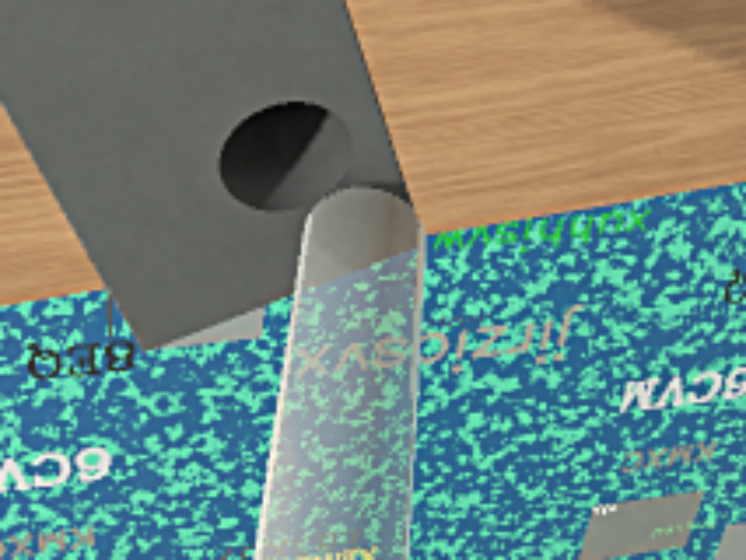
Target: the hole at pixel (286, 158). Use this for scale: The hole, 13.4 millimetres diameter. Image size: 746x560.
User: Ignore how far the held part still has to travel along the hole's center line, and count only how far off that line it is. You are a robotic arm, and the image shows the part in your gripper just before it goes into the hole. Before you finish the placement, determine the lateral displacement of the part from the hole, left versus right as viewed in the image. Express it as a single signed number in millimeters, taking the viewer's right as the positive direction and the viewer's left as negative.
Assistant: +5 mm

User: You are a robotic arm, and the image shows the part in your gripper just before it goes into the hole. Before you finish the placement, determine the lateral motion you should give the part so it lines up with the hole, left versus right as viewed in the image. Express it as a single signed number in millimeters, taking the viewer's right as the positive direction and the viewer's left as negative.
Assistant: -5 mm

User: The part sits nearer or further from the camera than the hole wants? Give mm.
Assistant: Further, 12 mm.

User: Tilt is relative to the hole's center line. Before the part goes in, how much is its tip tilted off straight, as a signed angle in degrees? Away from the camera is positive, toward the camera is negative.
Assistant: +14°

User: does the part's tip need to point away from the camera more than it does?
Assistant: no

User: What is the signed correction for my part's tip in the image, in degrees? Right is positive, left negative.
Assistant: -15°
